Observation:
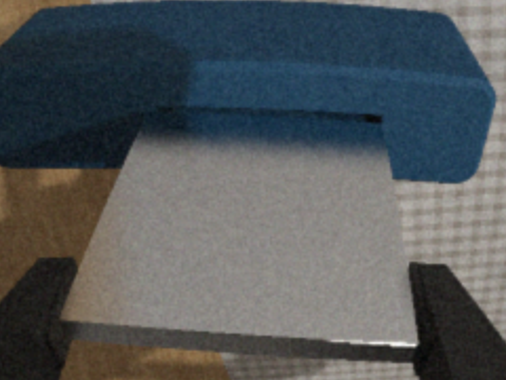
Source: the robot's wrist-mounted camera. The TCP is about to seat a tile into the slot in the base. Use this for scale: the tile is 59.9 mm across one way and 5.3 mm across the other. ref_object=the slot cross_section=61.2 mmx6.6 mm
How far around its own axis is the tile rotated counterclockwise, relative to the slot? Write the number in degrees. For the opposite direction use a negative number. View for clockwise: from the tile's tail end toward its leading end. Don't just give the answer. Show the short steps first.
Across its leading end, its midline runs from (148, 121) to (380, 132)
Matched to the slot, that would run from (148, 122) to (380, 131)
So it's rolled about 0°
Answer: 0

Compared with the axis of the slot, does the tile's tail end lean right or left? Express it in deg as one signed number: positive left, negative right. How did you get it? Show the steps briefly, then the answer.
Leading end at (263, 124)
50 mm back along its center line: (245, 260)
If it were straight, that would be at (246, 262)
The difference has a component of 1.8 px left
At about 5.35 px/mm, that's 1.8 / 5.35 = 0.3 mm
Its tail end leans asin(0.3 / 50) = 0° that way
Answer: 0
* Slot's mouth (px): (263, 119)
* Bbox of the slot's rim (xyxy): [147, 106, 383, 136]
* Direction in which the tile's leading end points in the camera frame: [0.08, -0.71, 0.70]
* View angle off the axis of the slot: 30 degrees
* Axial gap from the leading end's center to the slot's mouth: 2.8 mm
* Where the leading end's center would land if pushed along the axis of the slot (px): (264, 119)
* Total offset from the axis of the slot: 0.1 mm
